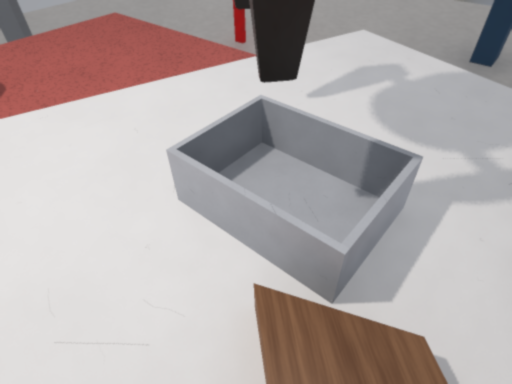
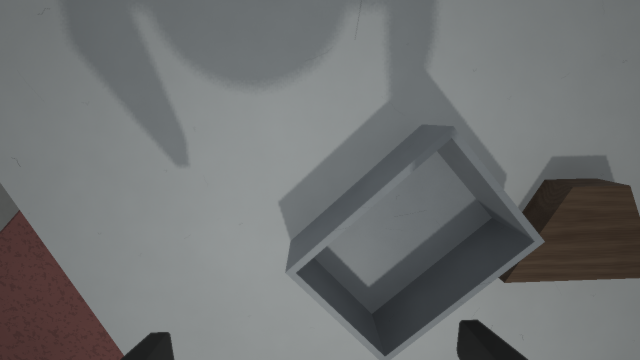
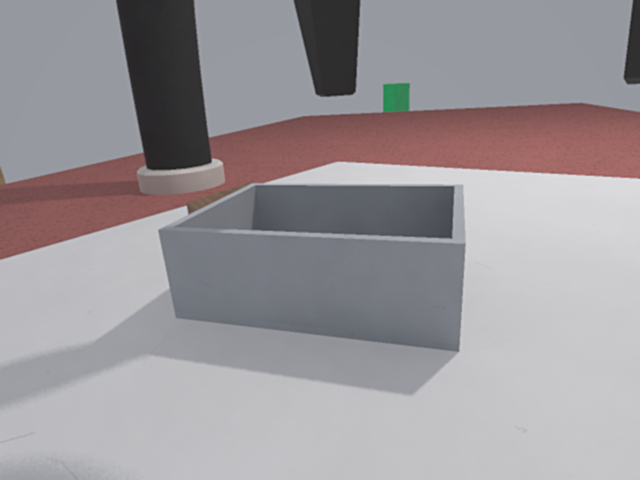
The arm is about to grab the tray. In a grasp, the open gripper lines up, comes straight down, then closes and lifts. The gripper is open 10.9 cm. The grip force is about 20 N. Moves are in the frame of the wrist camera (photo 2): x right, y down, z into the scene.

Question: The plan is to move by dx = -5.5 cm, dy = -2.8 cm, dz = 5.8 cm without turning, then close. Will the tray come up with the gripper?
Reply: No.
